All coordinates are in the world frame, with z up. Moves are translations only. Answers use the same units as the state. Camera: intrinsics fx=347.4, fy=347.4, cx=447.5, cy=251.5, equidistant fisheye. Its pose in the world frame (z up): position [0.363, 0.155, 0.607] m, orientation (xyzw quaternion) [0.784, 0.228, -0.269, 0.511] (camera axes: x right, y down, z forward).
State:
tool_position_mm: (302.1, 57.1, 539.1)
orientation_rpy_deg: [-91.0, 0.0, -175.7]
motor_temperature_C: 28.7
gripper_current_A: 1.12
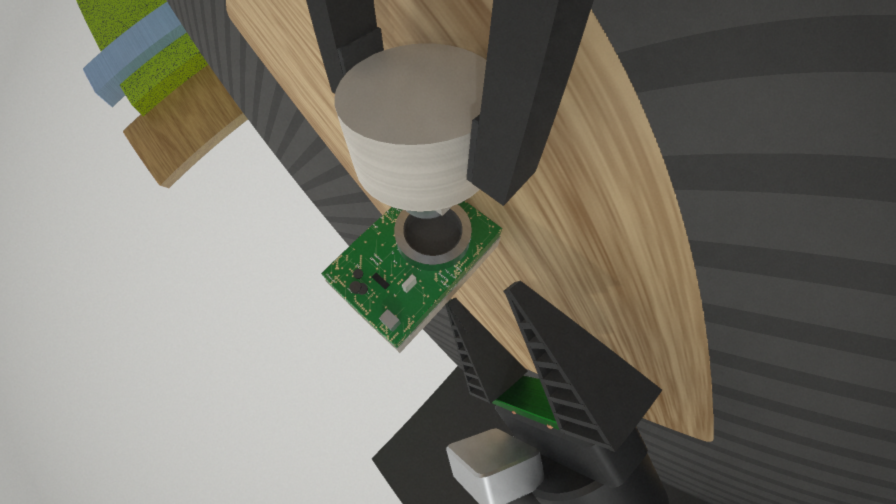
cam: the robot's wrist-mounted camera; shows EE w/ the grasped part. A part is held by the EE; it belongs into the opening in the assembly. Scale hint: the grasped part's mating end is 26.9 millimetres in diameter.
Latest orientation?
[-91.0, 0.0, -175.7]
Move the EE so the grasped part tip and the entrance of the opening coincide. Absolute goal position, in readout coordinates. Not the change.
(307.8, 30.1, 539.9)
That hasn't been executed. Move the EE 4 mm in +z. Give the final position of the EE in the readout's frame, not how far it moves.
(302.1, 57.1, 543.1)
